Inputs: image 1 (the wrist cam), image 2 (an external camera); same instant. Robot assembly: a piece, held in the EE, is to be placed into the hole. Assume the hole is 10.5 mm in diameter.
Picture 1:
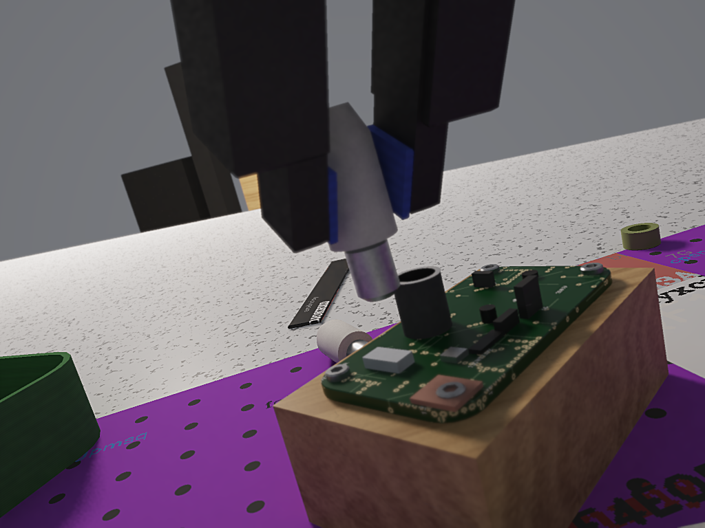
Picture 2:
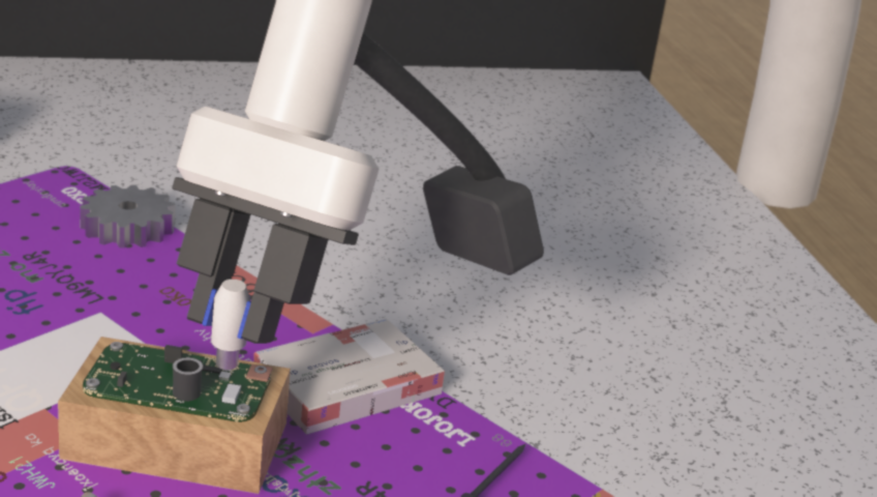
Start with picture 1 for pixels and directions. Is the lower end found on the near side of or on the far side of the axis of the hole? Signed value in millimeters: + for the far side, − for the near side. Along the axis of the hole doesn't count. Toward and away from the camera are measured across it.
-15.0
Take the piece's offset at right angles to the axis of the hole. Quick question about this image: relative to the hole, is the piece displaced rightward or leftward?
It's displaced leftward.
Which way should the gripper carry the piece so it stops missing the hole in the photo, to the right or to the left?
It should carry it to the right.
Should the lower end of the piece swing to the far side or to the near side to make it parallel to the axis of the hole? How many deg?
Near side, 1.0°
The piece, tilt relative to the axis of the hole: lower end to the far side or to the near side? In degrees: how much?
Far side, 1.0°
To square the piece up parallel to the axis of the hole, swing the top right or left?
Right
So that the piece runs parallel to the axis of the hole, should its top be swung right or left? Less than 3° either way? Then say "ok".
ok
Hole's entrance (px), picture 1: (415, 275)
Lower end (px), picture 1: (380, 295)
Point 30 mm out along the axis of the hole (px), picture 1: (388, 160)
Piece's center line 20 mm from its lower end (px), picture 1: (356, 214)
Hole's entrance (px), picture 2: (187, 366)
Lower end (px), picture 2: (226, 365)
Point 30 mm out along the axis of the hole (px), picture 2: (189, 310)
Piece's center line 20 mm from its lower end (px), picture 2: (230, 329)
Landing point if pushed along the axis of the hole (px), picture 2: (226, 368)
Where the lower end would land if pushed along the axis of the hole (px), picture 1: (382, 301)
